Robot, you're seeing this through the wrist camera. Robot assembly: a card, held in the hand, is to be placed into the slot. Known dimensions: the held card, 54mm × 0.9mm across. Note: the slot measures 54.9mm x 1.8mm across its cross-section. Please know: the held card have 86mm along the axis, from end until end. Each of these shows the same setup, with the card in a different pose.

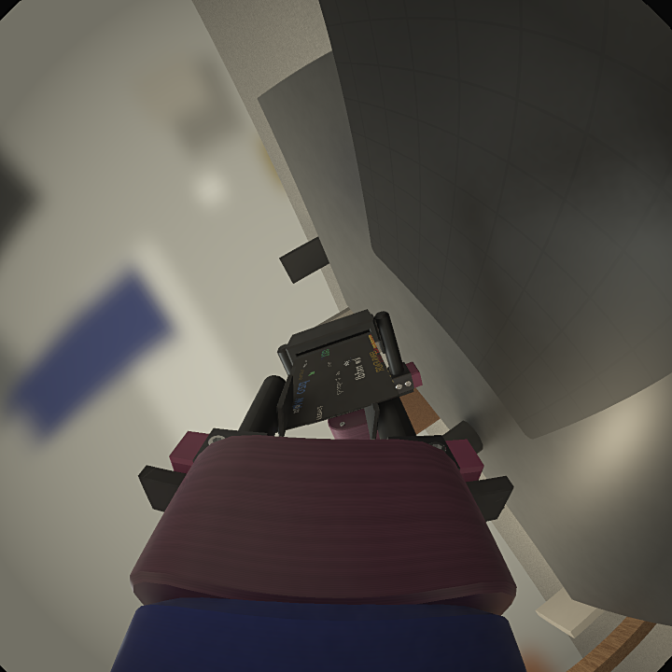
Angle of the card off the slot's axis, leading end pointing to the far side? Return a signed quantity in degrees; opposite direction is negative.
-0.4
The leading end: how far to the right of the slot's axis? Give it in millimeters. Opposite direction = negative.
0
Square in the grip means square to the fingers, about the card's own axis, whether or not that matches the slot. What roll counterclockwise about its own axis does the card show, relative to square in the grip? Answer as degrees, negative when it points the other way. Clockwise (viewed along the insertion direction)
21.2
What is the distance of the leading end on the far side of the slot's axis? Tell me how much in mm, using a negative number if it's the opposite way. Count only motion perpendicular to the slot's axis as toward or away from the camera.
0

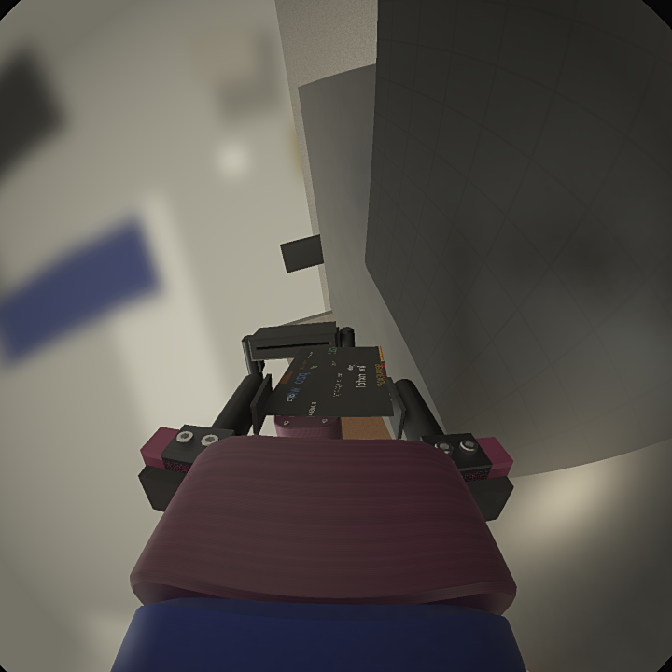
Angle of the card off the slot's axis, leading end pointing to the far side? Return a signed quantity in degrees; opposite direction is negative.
-1.6
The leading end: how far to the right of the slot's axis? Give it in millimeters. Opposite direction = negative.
33
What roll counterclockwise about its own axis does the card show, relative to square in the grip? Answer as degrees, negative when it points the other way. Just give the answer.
5.0
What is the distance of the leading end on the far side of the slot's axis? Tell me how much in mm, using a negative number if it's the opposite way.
-11
